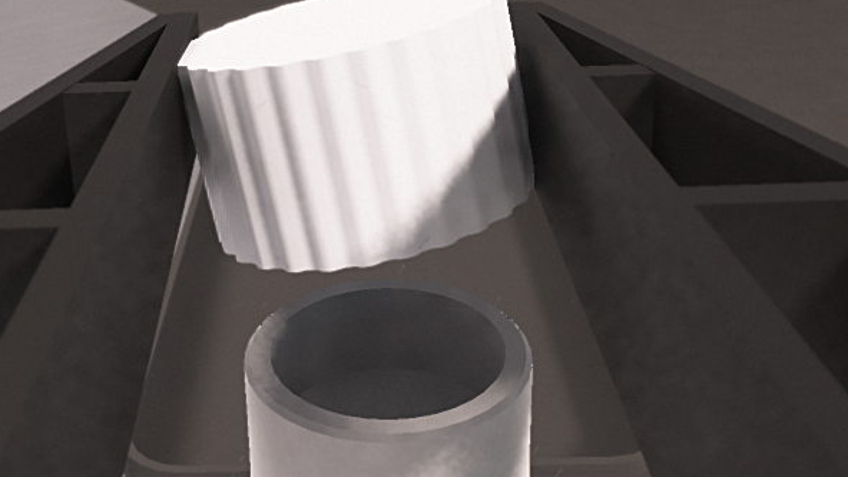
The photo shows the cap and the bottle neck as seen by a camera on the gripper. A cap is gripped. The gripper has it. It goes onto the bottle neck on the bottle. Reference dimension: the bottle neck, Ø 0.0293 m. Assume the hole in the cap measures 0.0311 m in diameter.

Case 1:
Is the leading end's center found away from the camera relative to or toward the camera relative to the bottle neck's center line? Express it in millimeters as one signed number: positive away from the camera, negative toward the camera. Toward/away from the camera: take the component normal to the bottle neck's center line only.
+11.5
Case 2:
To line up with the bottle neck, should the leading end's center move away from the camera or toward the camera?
Toward
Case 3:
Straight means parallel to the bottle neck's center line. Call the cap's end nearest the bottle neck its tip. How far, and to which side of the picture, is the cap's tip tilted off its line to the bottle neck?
10.8° to the right
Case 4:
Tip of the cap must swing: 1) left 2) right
1
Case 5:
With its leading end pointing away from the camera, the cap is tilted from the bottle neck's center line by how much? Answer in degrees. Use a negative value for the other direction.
-5.3
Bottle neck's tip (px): x=387, y=347
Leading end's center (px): x=376, y=200
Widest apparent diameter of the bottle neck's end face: 276 px
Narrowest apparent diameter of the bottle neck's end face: 154 px
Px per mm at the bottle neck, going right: 9.8
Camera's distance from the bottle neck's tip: 11.7 cm
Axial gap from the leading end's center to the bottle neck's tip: 11.2 mm
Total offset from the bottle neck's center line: 11.5 mm
